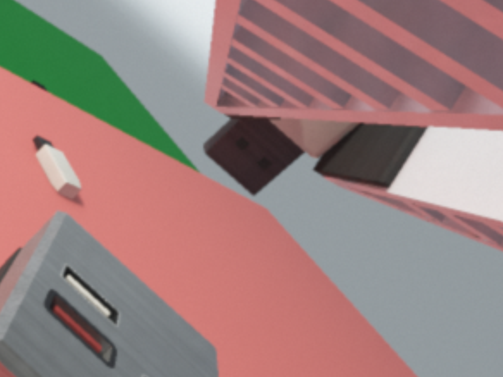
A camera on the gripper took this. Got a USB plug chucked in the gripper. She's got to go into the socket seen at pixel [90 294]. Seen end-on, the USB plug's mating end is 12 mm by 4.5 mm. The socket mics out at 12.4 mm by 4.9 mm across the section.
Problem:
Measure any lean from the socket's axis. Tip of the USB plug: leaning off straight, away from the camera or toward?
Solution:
Away
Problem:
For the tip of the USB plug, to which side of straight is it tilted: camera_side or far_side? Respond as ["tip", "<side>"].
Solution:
["tip", "far_side"]
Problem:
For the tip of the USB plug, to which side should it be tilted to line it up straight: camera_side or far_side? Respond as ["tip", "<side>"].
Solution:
["tip", "camera_side"]
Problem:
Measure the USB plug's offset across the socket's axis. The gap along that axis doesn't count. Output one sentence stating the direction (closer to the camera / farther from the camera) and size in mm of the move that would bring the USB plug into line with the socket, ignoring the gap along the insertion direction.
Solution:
Move it 14.6 mm closer to the camera.
